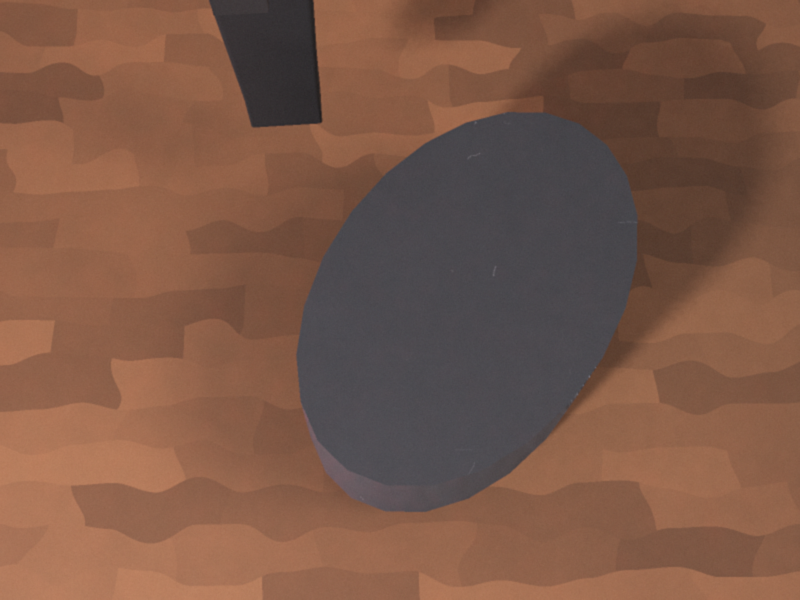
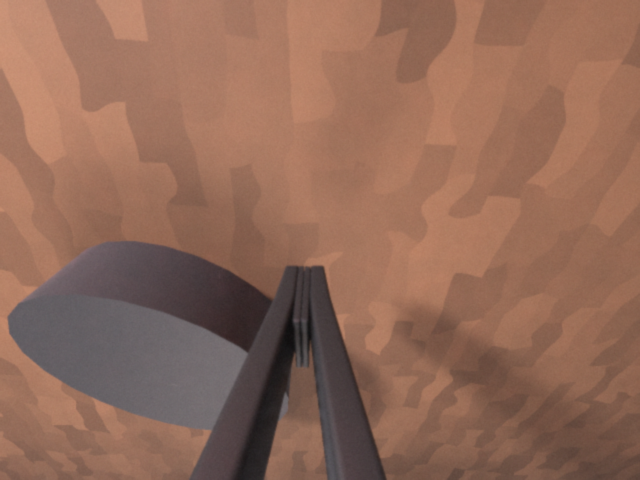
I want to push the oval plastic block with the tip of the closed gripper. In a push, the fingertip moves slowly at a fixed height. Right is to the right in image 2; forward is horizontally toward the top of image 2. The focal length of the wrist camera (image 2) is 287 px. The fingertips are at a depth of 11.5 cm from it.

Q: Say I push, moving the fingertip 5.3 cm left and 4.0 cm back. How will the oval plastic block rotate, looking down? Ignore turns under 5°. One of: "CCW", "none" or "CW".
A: none

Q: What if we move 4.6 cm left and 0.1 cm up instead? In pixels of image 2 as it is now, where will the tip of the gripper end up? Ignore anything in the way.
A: (189, 290)

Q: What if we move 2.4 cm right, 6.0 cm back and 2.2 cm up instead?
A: (360, 423)

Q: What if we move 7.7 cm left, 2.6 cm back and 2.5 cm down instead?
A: (161, 293)

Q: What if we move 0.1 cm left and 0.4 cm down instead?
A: (302, 282)

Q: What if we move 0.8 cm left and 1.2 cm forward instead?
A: (282, 265)
